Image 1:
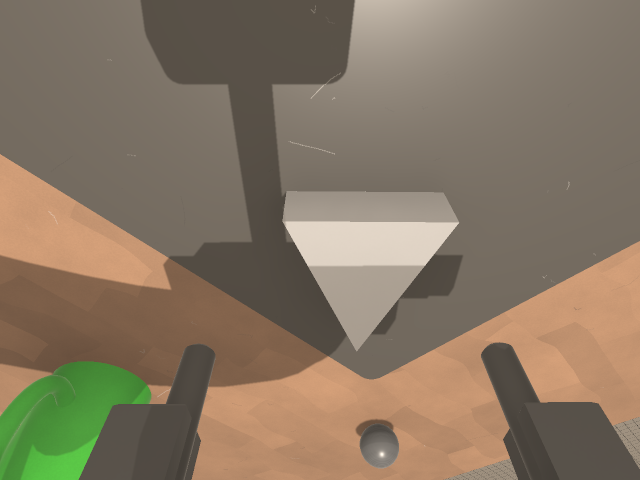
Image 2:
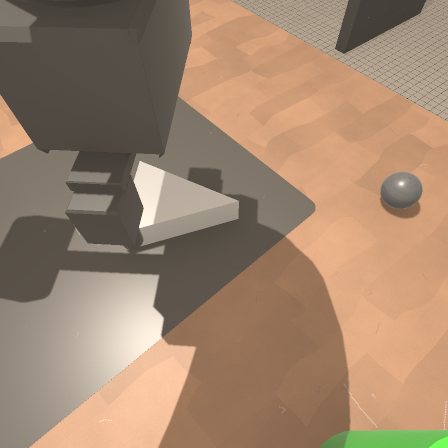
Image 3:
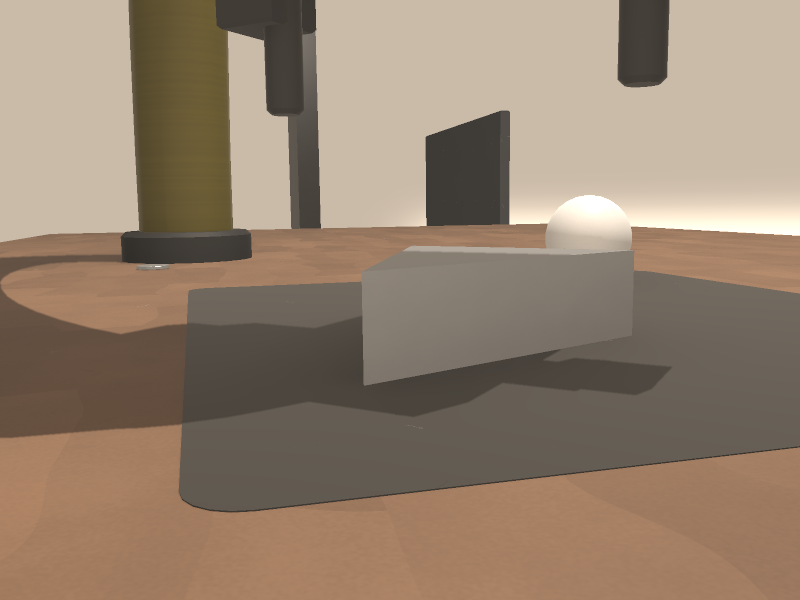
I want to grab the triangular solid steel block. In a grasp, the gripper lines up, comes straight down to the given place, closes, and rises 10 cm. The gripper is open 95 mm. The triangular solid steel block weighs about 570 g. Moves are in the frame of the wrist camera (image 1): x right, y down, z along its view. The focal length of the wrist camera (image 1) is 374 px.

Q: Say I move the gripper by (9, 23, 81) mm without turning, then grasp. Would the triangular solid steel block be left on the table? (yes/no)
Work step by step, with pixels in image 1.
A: Open fingertips: (270, 348) and (435, 348)
Their height above the table: 15 mm
Way in: clear.
Between the pads: nothing. They close 5 mm to the side of it.
Answer: yes
